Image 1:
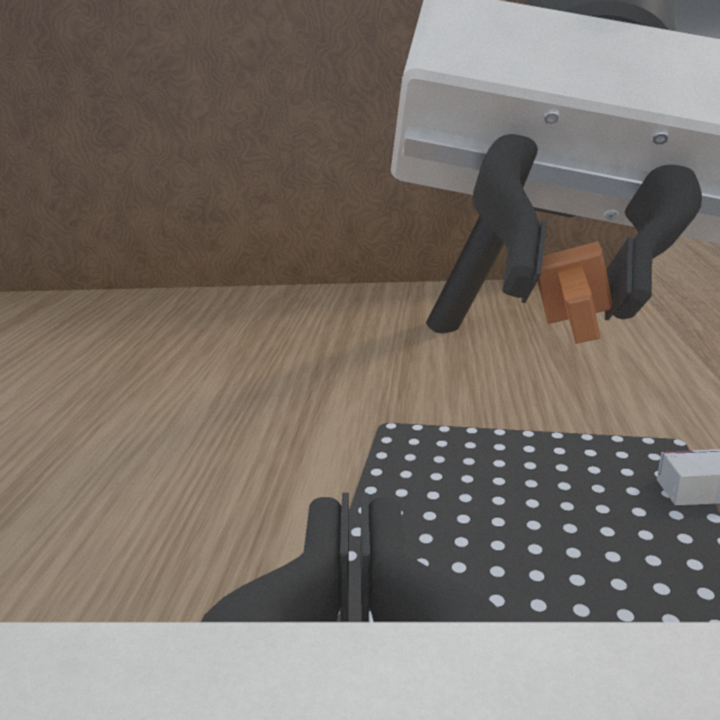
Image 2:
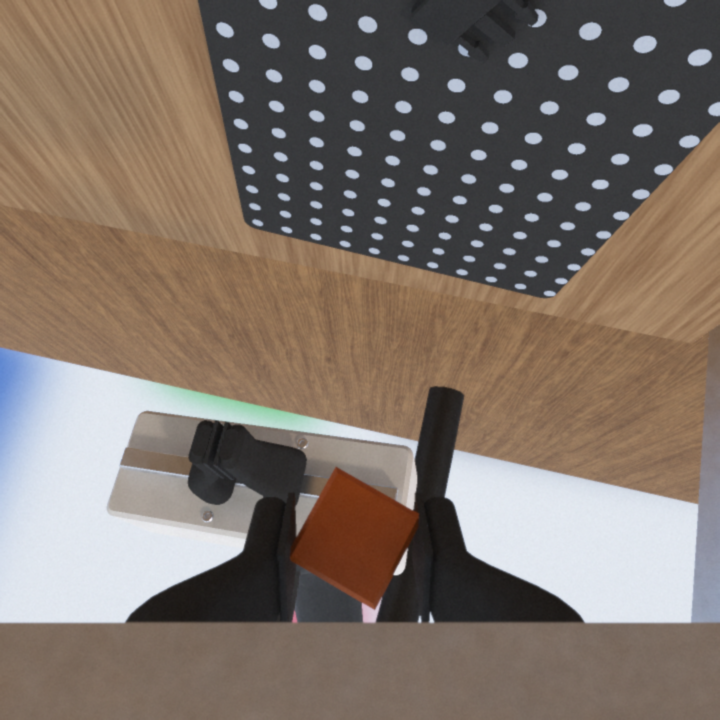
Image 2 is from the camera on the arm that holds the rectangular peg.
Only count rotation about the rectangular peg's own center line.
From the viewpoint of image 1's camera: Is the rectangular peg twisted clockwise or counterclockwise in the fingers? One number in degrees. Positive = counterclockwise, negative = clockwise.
+29
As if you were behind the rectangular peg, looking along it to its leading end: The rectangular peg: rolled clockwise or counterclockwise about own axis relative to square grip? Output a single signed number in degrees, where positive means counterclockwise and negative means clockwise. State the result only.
-29
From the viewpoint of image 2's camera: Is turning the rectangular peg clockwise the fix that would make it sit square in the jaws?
No
